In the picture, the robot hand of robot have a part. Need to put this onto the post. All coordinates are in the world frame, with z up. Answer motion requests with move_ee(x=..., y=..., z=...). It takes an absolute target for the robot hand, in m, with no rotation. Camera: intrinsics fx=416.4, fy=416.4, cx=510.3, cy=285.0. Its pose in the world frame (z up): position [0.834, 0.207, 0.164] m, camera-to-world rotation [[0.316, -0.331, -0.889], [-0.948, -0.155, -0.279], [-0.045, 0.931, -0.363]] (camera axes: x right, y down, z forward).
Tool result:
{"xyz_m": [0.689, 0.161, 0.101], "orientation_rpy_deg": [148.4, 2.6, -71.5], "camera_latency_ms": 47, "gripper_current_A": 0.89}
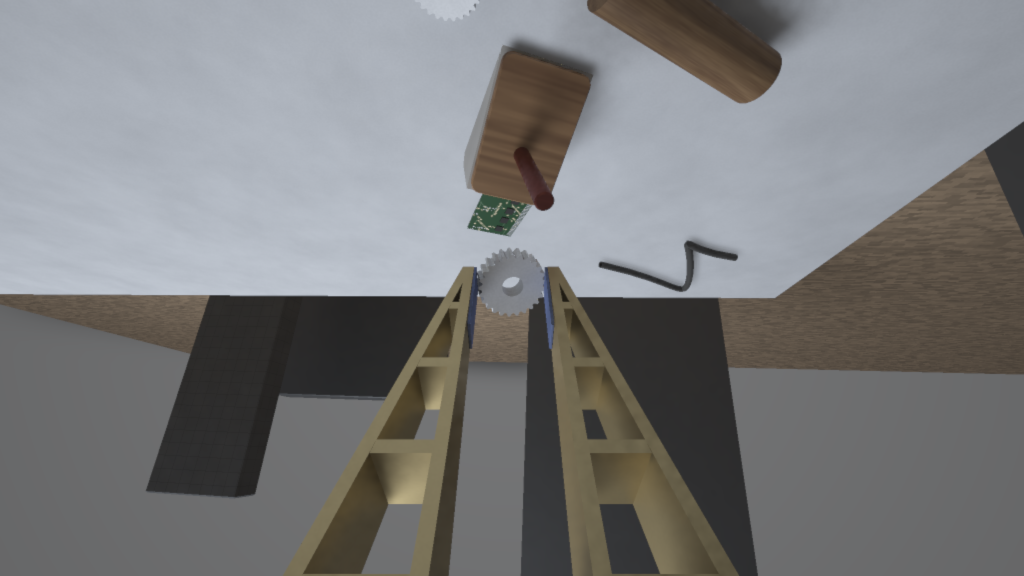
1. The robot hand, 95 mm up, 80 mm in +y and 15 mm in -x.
move_ee(x=0.674, y=0.241, z=0.196)

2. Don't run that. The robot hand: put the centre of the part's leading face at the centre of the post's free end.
move_ee(x=0.710, y=0.155, z=0.076)
